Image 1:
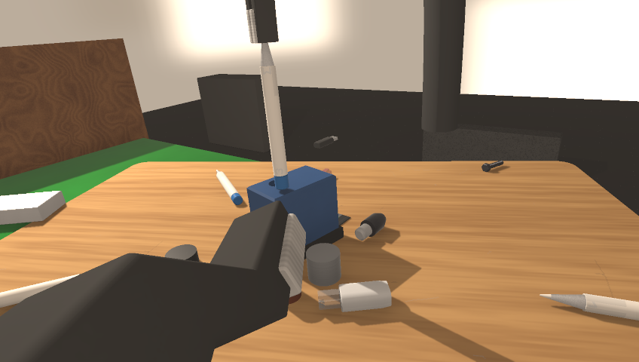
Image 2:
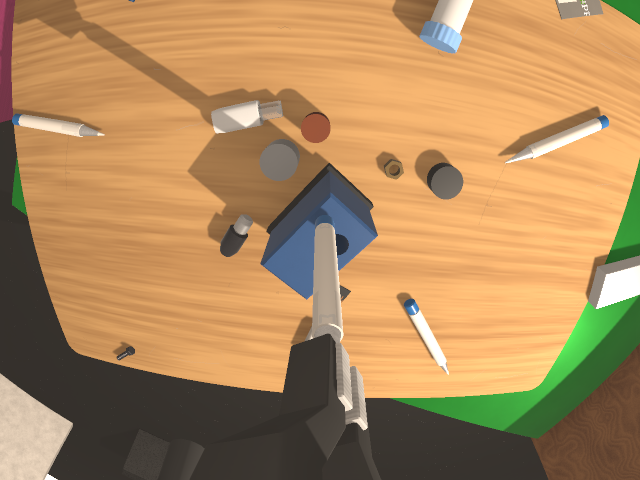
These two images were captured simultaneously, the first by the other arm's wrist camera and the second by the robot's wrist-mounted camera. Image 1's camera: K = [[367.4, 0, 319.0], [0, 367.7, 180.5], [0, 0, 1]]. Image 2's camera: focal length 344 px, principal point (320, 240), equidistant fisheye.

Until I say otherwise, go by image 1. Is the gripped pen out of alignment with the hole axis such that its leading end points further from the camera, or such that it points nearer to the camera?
Nearer
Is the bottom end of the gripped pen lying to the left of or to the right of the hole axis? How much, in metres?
0.0037 m right
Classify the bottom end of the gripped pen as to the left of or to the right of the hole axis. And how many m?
0.0037 m right
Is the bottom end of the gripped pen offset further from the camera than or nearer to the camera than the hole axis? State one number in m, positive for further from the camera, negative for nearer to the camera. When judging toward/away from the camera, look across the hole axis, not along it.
-0.0164
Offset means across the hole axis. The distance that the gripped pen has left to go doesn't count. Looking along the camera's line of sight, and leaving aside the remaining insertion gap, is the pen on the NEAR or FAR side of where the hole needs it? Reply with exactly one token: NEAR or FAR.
NEAR
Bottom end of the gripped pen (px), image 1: (282, 187)
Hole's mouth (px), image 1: (277, 182)
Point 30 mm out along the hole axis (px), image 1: (272, 148)
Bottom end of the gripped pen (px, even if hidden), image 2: (324, 222)
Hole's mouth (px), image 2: (337, 244)
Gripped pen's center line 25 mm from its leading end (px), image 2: (325, 243)
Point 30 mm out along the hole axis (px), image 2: (338, 270)
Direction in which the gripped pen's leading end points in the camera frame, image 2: [0.00, -0.47, 0.88]
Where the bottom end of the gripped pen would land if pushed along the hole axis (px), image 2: (324, 221)
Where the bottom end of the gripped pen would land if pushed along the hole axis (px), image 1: (282, 190)
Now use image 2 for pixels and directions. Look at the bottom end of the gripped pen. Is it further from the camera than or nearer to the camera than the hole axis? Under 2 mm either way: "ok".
Nearer
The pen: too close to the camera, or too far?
Too close
